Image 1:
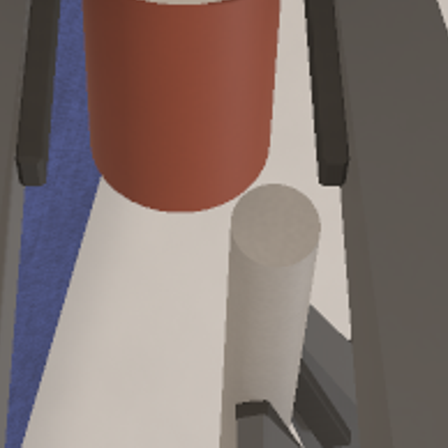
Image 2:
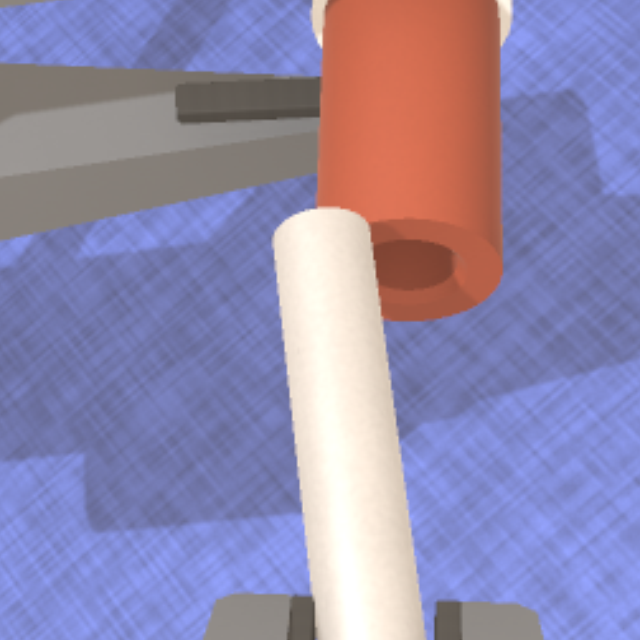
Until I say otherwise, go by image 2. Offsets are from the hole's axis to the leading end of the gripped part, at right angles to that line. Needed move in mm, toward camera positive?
-12 mm

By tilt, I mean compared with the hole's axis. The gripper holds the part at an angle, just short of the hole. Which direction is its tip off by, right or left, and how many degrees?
Left, 8 degrees

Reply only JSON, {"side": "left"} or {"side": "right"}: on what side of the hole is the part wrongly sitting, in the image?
{"side": "left"}

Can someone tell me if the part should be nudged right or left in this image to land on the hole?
It should be nudged right.

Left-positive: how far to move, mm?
-10 mm
